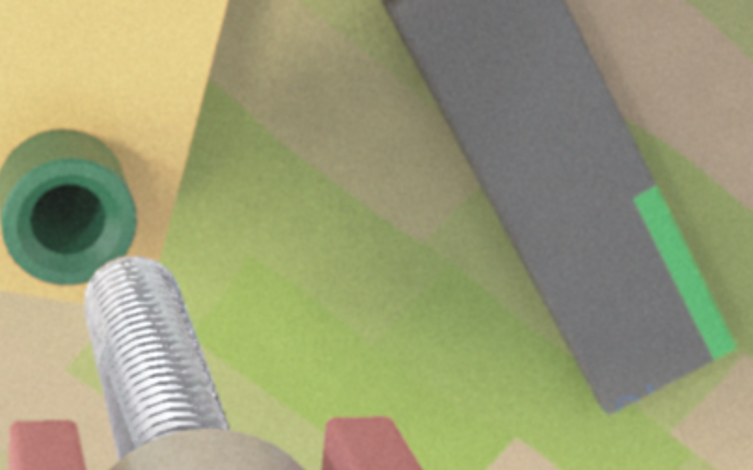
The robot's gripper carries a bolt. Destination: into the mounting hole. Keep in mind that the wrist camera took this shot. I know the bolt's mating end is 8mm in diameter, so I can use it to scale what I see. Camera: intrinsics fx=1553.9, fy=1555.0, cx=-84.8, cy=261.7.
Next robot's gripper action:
Move the bolt 4 mm to the left and 8 mm away from the viewer. Then slide it straight in.
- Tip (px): (131, 298)
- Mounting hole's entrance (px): (69, 224)
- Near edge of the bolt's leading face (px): (119, 257)
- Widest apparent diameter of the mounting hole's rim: 77 px
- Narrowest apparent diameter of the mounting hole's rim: 71 px
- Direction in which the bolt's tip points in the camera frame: [0.01, -0.39, 0.92]
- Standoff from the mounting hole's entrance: 40 mm
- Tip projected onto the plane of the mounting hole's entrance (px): (81, 149)
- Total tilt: 1°
